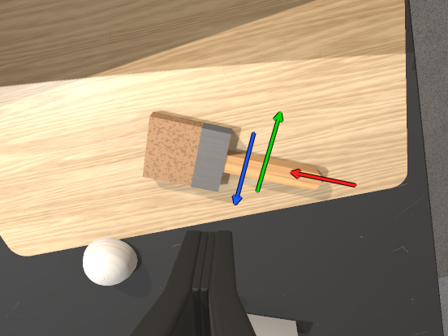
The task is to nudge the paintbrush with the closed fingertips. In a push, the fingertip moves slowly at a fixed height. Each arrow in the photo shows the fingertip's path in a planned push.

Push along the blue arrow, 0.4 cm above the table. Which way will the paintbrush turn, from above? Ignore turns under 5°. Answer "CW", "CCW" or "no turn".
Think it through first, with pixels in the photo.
The push goes from [253, 133] to [235, 203].
In the photo, it goes mostly down.
The center of mass is at [216, 159].
The push's line passes right of the center of mass.
Pushing down, right of the center of mass, turns it clockwise.
Answer: CW
